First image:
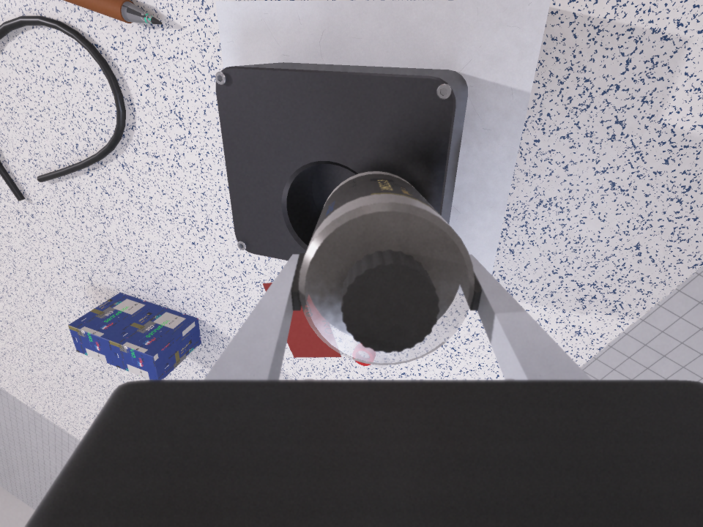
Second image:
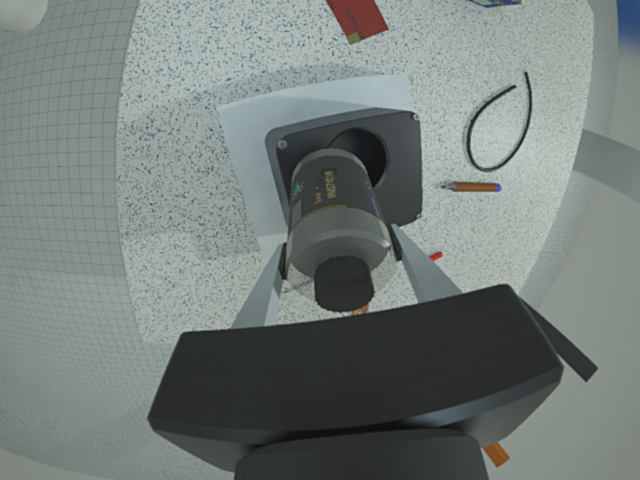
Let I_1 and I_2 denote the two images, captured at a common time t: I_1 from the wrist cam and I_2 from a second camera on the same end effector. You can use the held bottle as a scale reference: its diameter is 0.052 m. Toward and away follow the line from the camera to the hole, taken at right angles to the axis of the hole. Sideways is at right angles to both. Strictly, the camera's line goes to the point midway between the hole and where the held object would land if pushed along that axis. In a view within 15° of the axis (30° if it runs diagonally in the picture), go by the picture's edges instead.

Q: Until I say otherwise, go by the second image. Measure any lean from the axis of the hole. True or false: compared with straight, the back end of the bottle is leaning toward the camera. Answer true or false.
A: true
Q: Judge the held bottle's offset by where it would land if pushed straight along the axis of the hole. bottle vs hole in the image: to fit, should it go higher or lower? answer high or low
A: high
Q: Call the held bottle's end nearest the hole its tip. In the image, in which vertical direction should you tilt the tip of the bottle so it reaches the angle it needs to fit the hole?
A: Down
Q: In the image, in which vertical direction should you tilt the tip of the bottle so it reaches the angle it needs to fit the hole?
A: Down
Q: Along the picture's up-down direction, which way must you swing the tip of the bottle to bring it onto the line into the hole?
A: Downward
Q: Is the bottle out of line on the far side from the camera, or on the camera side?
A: On the camera side, 18.5 mm.
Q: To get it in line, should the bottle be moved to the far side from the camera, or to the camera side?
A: To the far side from the camera, 18.5 mm.
